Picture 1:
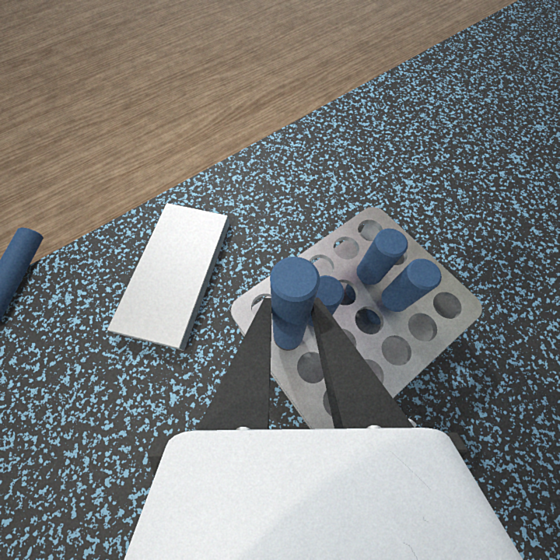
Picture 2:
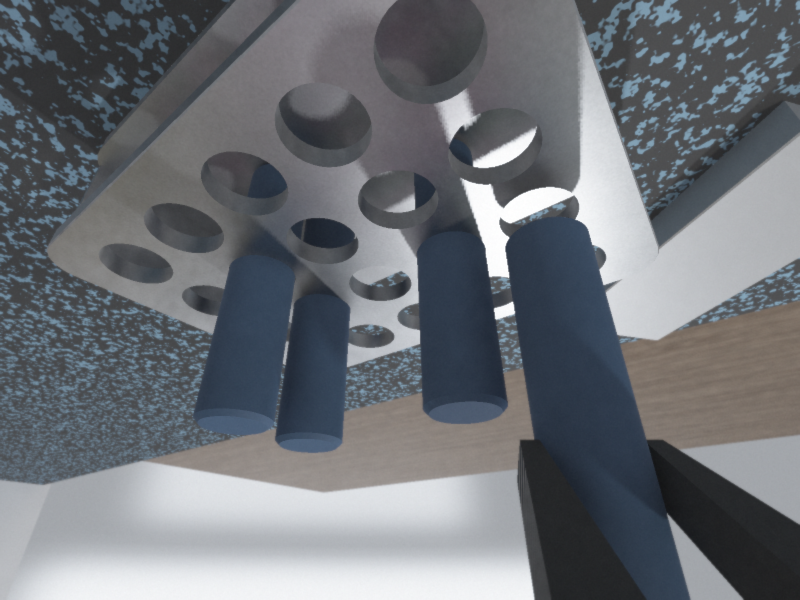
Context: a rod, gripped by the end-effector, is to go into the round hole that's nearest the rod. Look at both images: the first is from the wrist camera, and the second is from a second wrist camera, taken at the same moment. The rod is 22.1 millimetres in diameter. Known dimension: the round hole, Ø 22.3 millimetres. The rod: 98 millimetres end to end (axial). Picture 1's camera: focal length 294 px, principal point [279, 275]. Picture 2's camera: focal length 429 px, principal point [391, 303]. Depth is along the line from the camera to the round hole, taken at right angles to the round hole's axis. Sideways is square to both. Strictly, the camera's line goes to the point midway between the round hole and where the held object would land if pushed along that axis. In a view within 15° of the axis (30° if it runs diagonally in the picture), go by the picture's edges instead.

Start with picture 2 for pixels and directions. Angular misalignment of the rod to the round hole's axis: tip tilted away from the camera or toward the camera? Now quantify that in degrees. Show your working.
If it were straight, the rod would be seen about 52° from end-on
It's seen about 55° from end-on
Its tail end leans 55 - 52 = 3° away from the camera, so its tip points toward the camera
So: Toward, 3 deg
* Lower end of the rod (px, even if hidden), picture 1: [288, 334]
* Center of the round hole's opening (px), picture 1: [287, 335]
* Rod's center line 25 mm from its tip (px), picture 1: [289, 324]
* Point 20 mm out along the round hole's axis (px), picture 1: [288, 330]
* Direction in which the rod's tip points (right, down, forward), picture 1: [0.00, 0.44, 0.90]
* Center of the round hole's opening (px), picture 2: [538, 216]
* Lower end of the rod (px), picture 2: [545, 238]
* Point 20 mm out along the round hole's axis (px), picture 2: [551, 272]
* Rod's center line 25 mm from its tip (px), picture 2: [562, 320]
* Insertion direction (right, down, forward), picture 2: [0.00, -0.85, 0.53]
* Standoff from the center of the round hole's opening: 9.1 mm
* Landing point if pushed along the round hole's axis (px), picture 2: [539, 214]
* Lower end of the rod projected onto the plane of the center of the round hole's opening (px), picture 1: [287, 337]
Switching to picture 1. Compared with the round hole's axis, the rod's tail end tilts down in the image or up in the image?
Up
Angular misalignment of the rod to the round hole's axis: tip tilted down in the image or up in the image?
Down
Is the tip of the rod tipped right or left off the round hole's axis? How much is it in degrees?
0 deg
